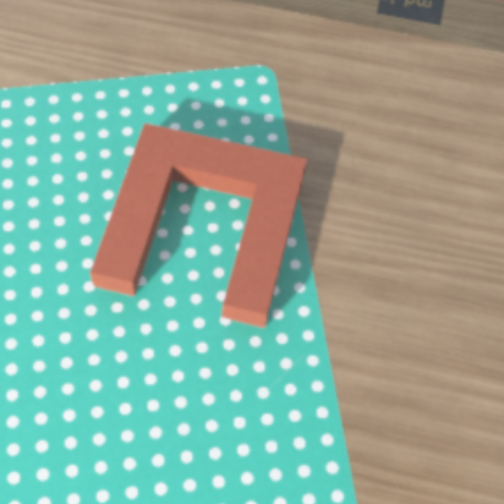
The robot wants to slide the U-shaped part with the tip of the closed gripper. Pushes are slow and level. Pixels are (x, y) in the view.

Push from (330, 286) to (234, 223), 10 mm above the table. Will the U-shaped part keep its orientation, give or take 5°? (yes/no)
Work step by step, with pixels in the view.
In the view, it goes mostly left.
The center of mass is at (205, 209).
The push's line passes through the center of mass.
Pushing left, through the center of mass, slides it with almost no turn.
Answer: yes
